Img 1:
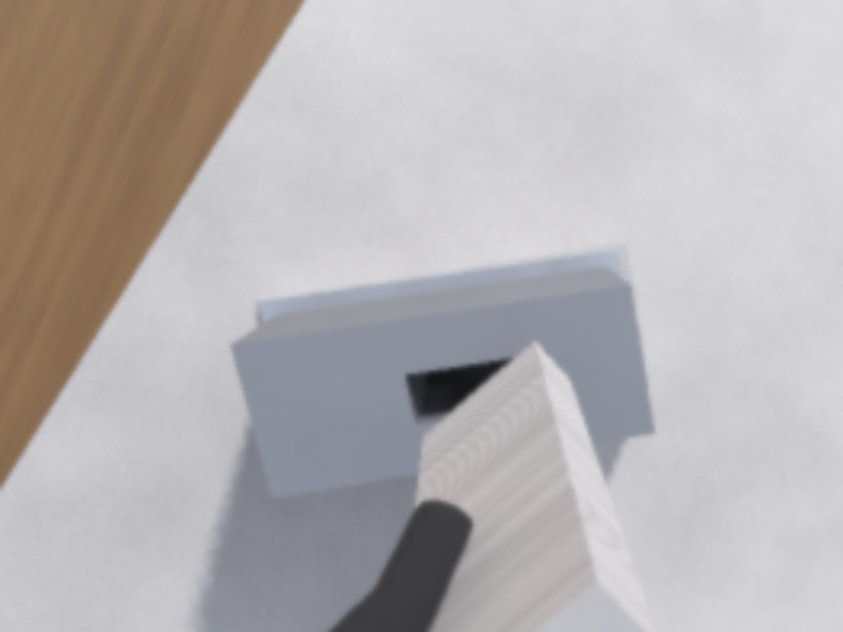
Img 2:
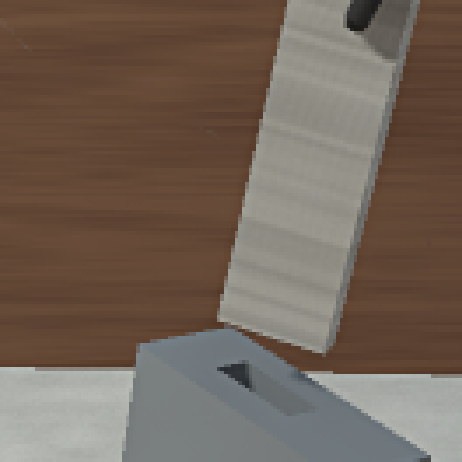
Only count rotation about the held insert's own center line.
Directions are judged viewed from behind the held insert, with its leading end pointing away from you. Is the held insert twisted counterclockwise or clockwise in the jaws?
Clockwise

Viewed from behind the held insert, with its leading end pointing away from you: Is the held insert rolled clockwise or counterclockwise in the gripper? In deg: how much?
Clockwise, 8.5 degrees

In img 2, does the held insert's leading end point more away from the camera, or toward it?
Away

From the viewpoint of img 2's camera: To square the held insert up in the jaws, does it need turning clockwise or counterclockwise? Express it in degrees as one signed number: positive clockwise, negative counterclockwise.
-8.5
